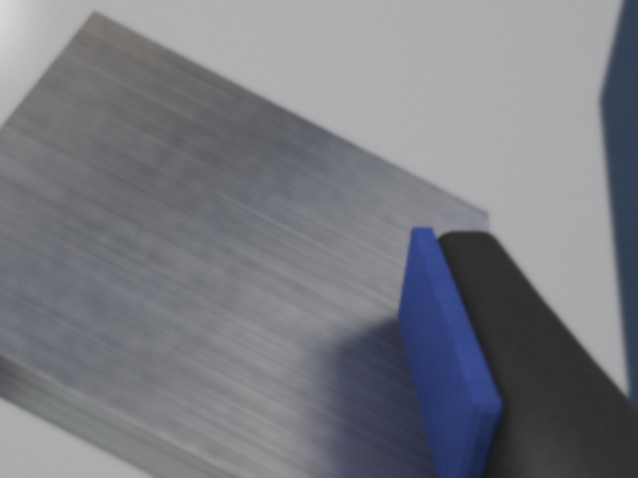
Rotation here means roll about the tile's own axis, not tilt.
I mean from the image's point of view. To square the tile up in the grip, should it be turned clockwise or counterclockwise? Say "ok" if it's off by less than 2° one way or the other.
Counterclockwise
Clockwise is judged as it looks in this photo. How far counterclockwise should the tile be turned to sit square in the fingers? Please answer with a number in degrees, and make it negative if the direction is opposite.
23
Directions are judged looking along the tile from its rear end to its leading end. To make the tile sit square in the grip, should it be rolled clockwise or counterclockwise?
Counterclockwise
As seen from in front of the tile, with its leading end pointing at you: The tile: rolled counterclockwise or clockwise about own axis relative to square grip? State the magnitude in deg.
Counterclockwise, 23°
